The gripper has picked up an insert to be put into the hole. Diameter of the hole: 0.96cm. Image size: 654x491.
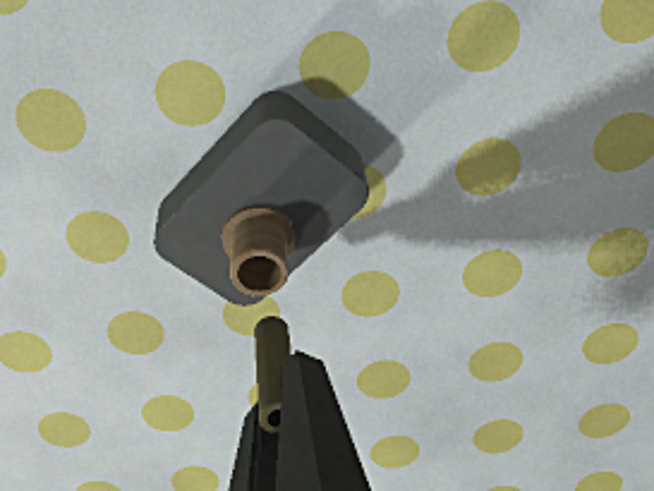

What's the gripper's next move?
Tilt the insert's back end 7.4 degrees away from the camera, pivoting on its tip. Shift the insert 0.23 cm left and 1.44 cm towards the camera. Then guide it straight in.
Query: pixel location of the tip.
(271, 330)
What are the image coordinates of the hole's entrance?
(259, 274)
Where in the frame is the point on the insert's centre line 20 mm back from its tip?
(276, 384)
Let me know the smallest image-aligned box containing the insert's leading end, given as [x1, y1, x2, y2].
[254, 316, 288, 345]
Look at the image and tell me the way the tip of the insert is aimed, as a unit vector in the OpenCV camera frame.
[-0.06, -0.53, 0.84]
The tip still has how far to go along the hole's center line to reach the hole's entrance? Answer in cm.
0.21 cm
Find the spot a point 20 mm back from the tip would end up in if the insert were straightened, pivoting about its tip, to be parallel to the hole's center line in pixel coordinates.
(273, 393)
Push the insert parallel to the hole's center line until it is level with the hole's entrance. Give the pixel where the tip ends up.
(271, 324)
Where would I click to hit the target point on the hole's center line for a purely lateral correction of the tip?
(259, 279)
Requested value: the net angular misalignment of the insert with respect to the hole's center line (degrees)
7.6
